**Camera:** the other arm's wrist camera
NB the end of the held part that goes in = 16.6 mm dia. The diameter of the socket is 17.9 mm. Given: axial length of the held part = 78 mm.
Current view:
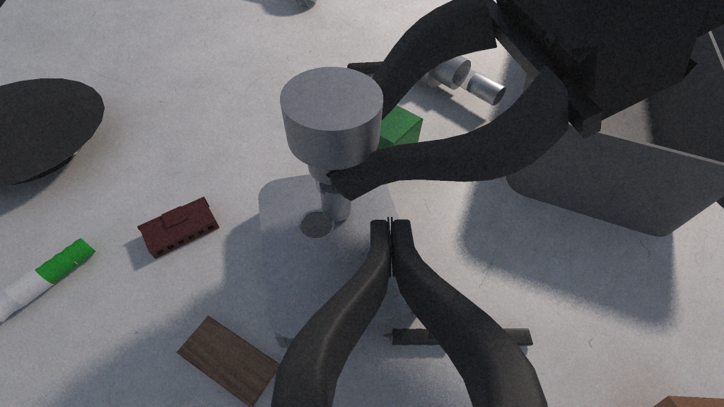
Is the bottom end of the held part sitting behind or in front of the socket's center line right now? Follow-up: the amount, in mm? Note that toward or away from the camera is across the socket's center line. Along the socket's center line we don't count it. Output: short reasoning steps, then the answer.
Leading end at [336, 210], socket at [316, 223]
Gap along the axis ≈ 1.5 mm
Pushed straight in, it lands at [336, 211]
Its miss has a component of 10.1 px away from the viewer
Scale that way ≈ 1.45 px/mm
Offset = 10.1 / 1.45 = 7.0 mm
=> behind, 7.0 mm

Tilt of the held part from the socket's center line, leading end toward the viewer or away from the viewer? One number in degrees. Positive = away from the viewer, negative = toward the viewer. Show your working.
If it were straight, the held part would be seen about 36° from end-on
It's seen about 36° from end-on
Its top leans 36 - 36 = 0°
=> 0

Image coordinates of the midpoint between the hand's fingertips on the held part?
[331, 163]

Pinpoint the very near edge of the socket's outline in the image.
[317, 237]

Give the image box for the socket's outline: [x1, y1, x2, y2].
[300, 210, 332, 237]

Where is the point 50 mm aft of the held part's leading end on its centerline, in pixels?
[334, 147]

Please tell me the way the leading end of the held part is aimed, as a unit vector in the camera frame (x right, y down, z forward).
[-0.03, 0.60, 0.80]

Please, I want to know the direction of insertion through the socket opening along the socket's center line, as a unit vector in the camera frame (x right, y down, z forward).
[-0.03, 0.60, 0.80]

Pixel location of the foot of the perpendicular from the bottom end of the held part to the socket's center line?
[316, 222]
